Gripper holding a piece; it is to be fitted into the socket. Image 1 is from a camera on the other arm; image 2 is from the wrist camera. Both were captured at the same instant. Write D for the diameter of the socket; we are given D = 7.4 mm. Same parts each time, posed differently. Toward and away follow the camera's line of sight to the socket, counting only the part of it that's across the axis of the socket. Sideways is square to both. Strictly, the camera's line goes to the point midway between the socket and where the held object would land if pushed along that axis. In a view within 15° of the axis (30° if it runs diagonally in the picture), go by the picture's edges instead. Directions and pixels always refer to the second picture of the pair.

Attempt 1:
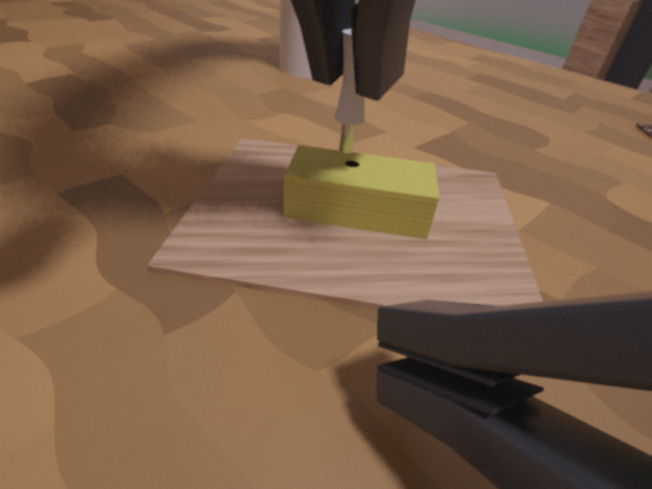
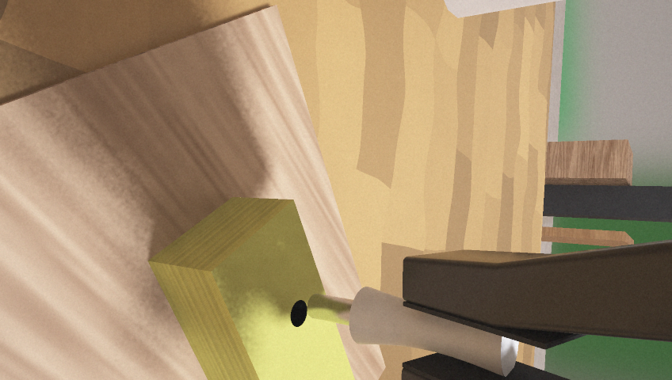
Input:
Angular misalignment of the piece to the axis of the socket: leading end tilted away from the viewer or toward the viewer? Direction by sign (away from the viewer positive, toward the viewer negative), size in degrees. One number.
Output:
-1
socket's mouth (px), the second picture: (299, 313)
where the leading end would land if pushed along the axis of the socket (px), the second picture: (294, 301)

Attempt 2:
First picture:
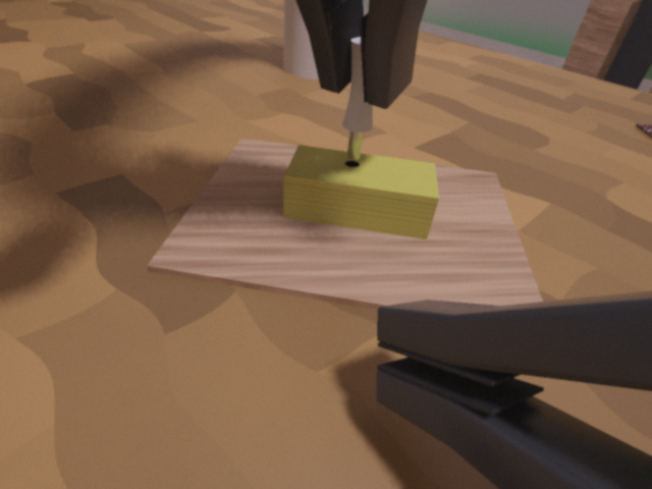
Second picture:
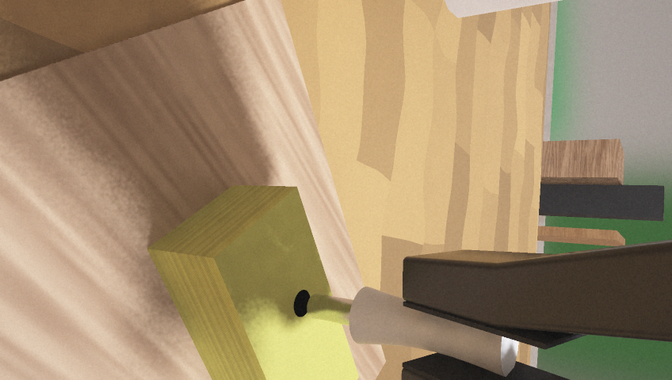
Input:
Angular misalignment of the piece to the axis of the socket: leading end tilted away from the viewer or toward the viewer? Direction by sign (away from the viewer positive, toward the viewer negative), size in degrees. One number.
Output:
0
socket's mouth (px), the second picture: (302, 303)
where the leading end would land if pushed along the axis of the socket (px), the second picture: (302, 303)

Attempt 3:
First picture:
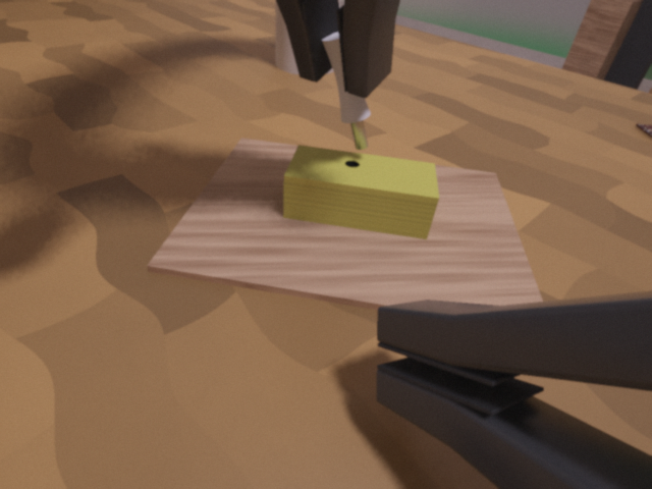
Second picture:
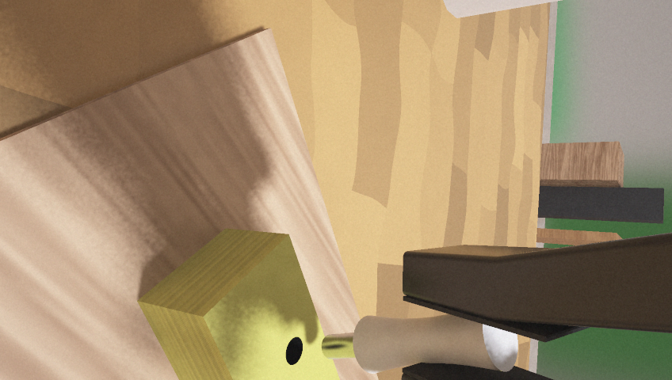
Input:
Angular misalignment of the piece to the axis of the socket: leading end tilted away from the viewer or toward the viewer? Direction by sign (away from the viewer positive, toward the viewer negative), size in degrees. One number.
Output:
15
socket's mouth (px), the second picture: (294, 350)
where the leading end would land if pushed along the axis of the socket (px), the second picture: (311, 342)
